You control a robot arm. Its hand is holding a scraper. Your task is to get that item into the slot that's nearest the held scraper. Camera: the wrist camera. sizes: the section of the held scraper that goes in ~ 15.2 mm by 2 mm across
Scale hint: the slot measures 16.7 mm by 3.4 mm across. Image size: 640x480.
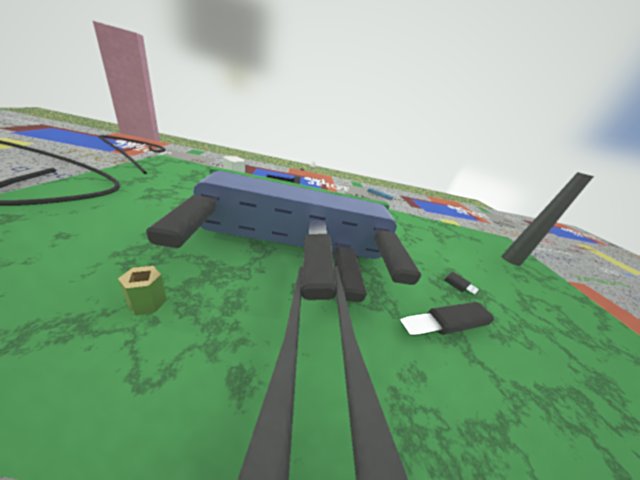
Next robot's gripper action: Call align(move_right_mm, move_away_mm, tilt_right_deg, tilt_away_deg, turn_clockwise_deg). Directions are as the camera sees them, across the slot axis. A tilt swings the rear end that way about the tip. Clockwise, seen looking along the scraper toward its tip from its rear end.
align(-0.1, 0.0, 0, 0, 13)

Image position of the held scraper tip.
(317, 221)

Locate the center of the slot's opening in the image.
(317, 217)

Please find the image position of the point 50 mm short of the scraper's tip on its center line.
(318, 251)

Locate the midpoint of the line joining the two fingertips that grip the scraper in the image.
(318, 268)

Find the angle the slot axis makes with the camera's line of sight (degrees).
26 degrees

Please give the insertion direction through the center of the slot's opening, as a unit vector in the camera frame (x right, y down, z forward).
[-0.02, -0.53, 0.85]

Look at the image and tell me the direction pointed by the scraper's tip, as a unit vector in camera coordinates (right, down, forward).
[-0.02, -0.53, 0.85]

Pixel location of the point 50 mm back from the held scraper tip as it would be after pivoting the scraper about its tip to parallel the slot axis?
(318, 251)

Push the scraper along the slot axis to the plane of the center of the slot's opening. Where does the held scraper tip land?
(317, 217)
